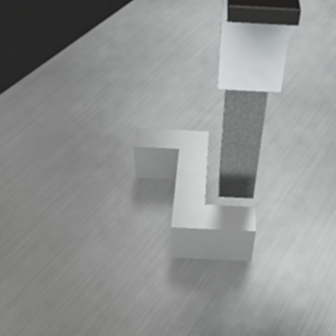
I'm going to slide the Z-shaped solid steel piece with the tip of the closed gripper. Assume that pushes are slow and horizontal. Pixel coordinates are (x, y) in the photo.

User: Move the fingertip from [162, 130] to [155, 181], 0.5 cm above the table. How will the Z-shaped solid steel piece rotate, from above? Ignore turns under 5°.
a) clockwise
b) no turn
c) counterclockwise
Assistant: c
